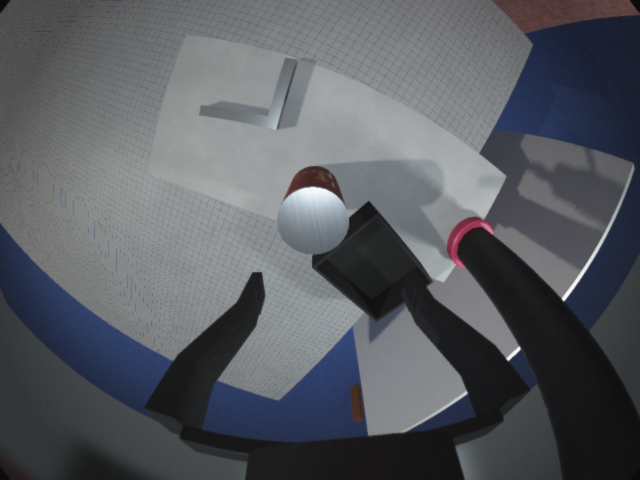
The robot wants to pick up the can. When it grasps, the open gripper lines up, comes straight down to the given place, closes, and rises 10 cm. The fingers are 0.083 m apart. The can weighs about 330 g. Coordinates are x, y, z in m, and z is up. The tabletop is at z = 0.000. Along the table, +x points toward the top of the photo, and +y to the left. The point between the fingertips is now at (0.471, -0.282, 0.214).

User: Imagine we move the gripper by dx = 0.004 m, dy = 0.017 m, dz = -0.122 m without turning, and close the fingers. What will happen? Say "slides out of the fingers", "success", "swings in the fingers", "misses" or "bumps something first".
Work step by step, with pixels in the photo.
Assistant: Open fingertips: (270, 209) and (351, 208)
Their height above the table: 0.092 m
Way in: clear.
The fingers overlap it by 0.030 m from their tips.
Width at the pads: 0.065 m
Once gripped, the pads press on it head-on.
Weight: about 330 g
Center of mass: (313, 202), 0.004 m horizontally from the middle of where it's gripped
The pads can hold that.
Answer: success

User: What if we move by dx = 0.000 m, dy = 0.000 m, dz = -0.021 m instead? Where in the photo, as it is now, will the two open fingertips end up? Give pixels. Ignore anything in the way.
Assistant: (269, 265) and (394, 264)

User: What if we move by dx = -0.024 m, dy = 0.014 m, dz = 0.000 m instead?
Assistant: (247, 313) and (375, 313)

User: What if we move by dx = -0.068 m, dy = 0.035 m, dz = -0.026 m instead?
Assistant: (240, 328) and (337, 330)

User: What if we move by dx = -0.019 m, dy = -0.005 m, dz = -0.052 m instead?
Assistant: (284, 264) and (387, 263)

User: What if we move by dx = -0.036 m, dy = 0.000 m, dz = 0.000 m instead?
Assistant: (271, 326) and (393, 324)

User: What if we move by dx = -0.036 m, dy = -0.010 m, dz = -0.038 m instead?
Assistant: (291, 292) and (394, 290)

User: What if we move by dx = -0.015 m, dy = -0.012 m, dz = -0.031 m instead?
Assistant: (290, 276) and (402, 274)

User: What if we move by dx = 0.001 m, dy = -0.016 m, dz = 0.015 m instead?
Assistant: (287, 300) and (436, 295)
